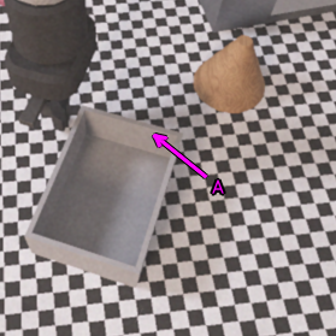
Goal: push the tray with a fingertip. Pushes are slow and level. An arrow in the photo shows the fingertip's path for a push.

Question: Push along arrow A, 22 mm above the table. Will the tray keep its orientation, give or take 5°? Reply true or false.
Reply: false

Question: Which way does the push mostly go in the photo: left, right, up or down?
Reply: left
